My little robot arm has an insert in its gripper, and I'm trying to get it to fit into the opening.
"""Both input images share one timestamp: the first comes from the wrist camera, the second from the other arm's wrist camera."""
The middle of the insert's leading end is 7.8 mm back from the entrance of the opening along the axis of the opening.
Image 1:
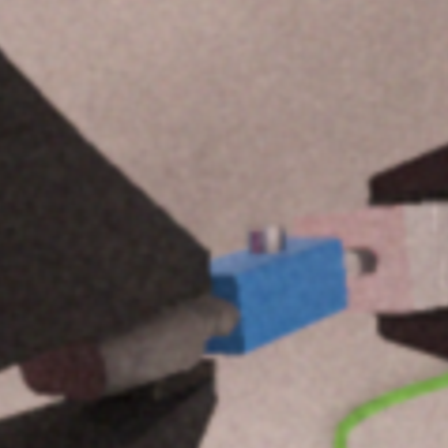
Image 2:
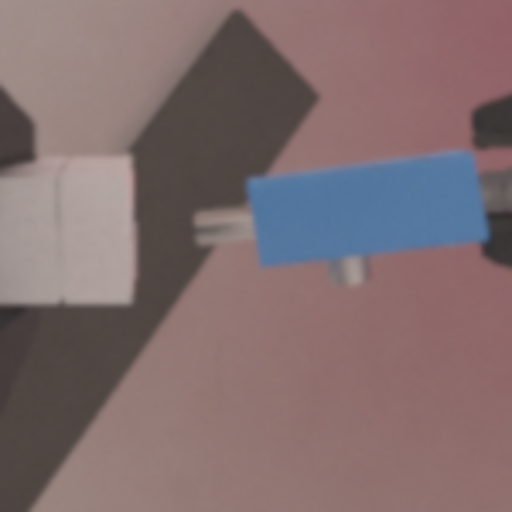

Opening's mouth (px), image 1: (352, 262)
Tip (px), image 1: (335, 263)
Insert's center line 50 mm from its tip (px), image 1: (91, 357)
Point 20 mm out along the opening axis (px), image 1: (262, 272)
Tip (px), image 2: (197, 228)
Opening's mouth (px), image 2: (131, 224)
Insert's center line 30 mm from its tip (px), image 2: (470, 194)
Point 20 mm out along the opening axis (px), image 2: (303, 222)
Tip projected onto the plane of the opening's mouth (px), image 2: (130, 229)
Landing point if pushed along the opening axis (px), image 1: (368, 260)

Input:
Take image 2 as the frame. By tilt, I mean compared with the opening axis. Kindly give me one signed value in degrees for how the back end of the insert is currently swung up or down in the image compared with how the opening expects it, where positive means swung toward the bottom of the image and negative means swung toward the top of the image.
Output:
-7°

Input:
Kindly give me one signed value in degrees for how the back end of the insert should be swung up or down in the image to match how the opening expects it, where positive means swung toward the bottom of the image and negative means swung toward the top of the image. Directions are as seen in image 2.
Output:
+7°

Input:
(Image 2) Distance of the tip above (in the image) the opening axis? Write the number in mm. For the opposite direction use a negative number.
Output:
-0.6

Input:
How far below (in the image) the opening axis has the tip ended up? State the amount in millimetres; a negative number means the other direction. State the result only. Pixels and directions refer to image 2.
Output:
0.6

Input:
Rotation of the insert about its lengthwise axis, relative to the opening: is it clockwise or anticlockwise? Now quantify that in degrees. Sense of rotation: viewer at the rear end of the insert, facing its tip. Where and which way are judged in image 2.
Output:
Clockwise, 5 deg

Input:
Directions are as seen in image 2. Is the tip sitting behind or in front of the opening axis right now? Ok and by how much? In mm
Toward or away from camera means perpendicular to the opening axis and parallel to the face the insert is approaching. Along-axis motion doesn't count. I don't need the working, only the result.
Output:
In front, 2.8 mm

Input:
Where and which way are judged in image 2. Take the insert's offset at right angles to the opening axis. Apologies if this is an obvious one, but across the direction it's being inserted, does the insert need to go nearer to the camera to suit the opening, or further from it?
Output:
further

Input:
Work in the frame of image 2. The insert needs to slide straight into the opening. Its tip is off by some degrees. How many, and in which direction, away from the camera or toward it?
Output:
6 degrees, away from the camera.

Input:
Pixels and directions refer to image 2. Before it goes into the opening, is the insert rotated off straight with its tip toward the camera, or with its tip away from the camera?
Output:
It's rotated with its tip away from the camera.

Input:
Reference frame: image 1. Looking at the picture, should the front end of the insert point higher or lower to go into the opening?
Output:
lower

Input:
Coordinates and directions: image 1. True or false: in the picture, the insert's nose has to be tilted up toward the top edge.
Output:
False
